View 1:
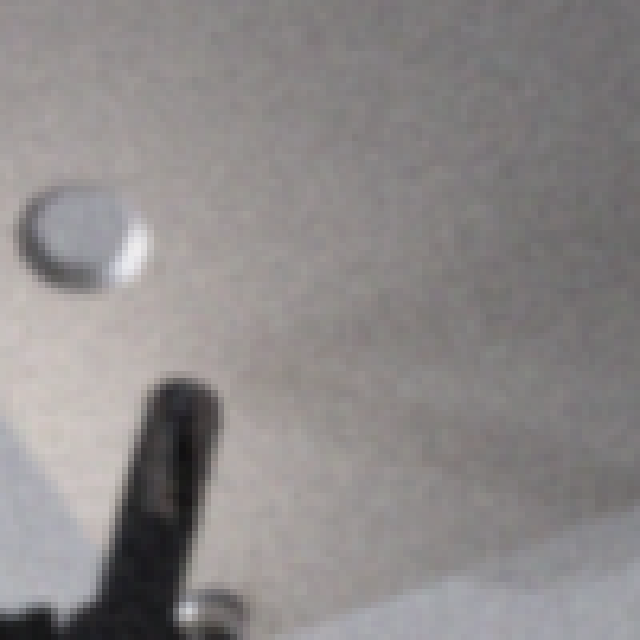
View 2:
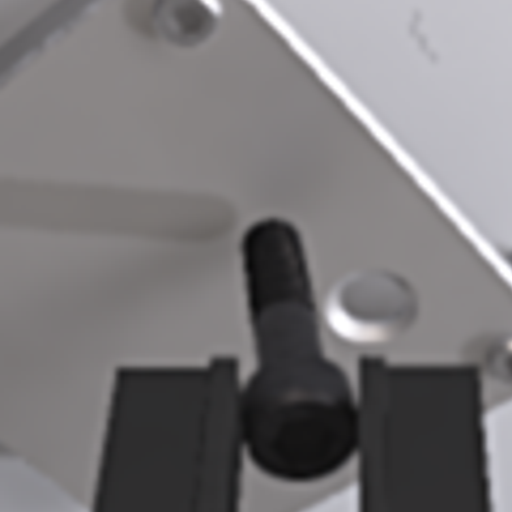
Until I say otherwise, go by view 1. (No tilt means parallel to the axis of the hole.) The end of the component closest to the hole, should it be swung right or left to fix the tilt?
It should be swung left.
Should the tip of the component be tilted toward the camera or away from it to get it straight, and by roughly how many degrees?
Away from the camera, 5°
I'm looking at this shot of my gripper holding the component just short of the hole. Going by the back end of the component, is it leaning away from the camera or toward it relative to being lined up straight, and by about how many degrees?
Away from the camera, 5°
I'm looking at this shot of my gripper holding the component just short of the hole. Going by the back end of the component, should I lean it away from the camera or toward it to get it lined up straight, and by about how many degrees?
Toward the camera, 5°
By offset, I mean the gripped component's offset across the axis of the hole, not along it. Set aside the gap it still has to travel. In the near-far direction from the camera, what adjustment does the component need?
Move it nearer the camera.
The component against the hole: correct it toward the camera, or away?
toward the camera
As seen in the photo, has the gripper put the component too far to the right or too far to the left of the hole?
It has put it too far to the right.
